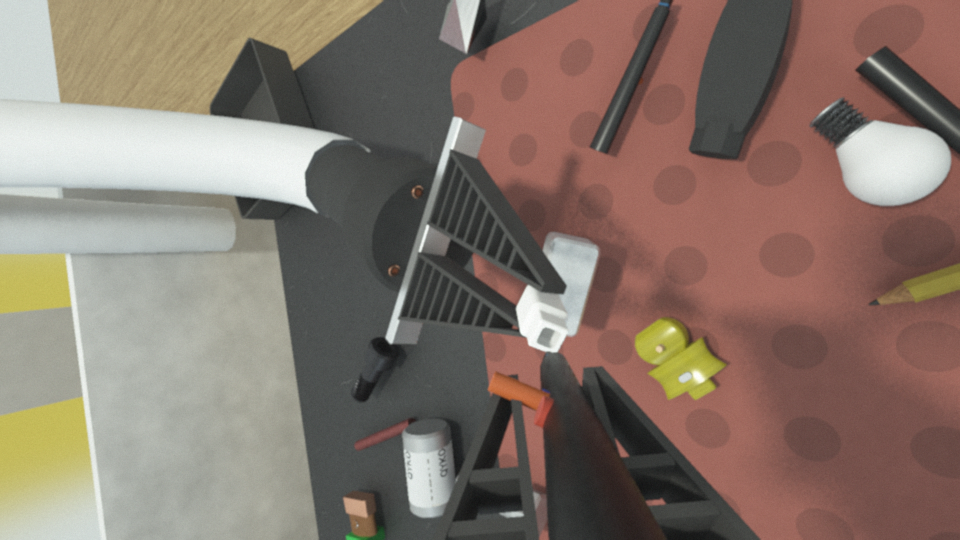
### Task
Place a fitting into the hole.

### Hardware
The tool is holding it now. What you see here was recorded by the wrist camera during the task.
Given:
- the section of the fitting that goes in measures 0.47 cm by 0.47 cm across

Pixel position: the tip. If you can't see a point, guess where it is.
[552, 362]
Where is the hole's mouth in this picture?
[548, 338]
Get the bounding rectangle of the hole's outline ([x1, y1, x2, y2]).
[535, 326, 562, 350]
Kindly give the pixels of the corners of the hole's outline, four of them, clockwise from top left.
[544, 326], [562, 333], [553, 350], [535, 342]
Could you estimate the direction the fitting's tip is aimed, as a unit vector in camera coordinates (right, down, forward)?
[0.11, 0.00, 0.99]
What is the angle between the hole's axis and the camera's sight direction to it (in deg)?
30°
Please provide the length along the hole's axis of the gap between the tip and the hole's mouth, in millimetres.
11.4 mm
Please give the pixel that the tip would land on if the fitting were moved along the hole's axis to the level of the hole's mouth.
[545, 339]
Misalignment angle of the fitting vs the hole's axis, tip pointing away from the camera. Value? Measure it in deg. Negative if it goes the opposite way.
20
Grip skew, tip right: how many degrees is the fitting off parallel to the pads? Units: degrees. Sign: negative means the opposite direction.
4
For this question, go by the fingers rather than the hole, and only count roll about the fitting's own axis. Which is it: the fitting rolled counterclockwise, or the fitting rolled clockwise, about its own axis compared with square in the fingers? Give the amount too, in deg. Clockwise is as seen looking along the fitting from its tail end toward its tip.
Clockwise, 28°
